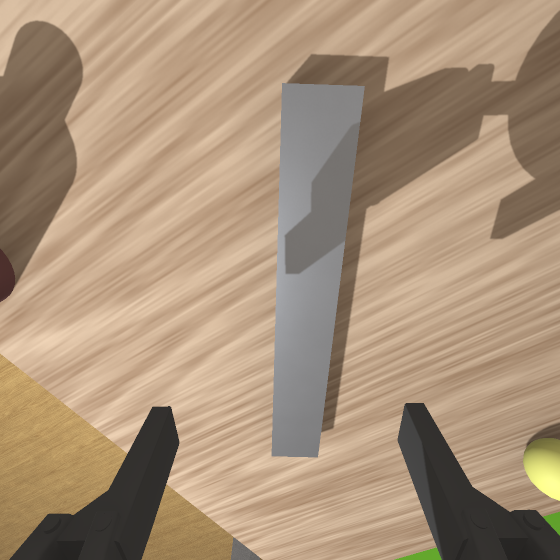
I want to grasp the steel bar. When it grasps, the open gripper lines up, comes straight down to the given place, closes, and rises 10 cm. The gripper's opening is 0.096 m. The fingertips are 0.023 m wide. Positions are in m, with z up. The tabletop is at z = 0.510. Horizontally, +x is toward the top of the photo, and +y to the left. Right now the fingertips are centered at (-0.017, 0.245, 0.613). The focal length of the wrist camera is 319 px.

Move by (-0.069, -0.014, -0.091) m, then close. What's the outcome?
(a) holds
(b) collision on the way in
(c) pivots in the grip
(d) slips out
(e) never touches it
c

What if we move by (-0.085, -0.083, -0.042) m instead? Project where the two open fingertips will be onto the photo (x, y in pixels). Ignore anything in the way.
(337, 462) and (484, 460)

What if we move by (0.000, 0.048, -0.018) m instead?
(88, 392) and (288, 389)
